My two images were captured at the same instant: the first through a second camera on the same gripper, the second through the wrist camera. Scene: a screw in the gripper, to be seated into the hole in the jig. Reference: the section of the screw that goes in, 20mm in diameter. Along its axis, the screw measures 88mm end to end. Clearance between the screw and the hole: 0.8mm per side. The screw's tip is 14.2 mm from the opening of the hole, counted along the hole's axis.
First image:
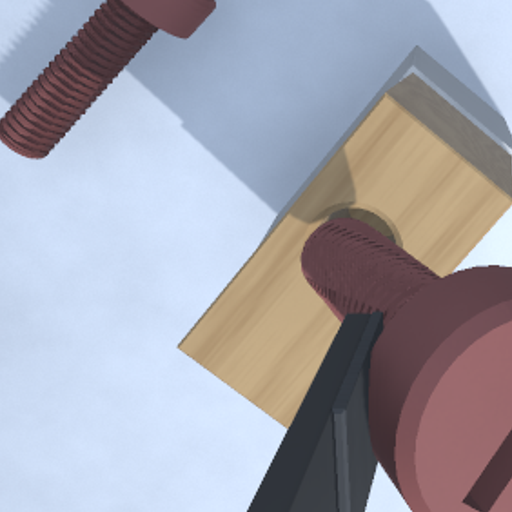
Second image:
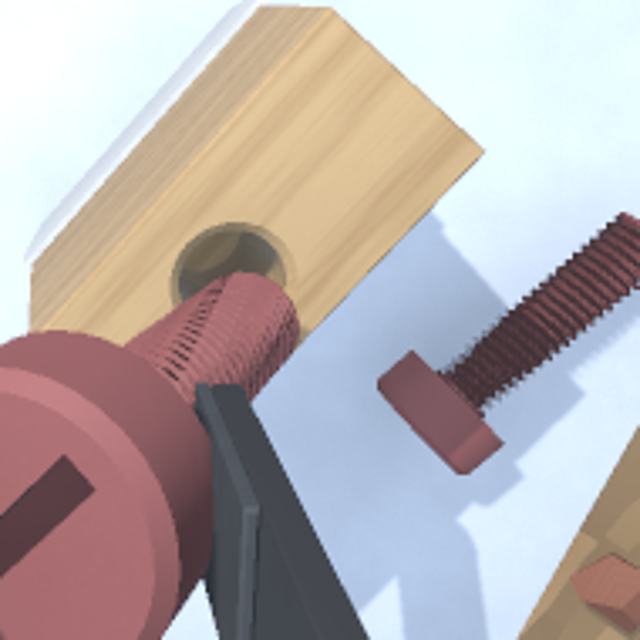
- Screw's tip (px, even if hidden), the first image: (341,256)
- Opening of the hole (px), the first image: (353,250)
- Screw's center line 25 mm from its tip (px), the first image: (376,289)
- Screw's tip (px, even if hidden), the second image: (247,321)
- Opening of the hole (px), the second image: (234,285)
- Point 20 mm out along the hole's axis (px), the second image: (254,315)
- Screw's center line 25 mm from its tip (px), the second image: (202,362)
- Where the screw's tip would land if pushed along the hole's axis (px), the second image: (233,299)
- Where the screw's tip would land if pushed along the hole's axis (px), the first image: (352,239)
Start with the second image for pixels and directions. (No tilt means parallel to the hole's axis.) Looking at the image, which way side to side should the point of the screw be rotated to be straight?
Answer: Left
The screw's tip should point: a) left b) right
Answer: a
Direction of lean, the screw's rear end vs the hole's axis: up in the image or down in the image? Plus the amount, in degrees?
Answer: Up, 0.3 deg
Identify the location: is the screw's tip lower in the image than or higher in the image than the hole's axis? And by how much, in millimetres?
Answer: Lower, 3 mm
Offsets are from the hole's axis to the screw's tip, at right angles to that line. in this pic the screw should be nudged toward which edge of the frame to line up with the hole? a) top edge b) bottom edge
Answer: a
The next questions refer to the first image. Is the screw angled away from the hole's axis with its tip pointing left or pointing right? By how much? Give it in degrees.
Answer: Left, 27.9 deg
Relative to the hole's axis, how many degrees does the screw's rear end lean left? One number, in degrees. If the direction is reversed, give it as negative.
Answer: -27.9
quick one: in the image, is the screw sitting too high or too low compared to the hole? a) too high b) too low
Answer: a
